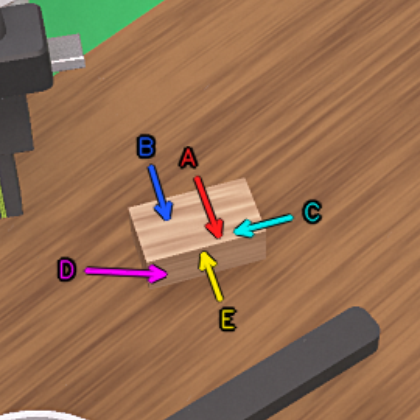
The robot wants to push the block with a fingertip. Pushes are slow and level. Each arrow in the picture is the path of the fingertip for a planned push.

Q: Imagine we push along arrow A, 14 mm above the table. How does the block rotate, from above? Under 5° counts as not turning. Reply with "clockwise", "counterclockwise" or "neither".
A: clockwise
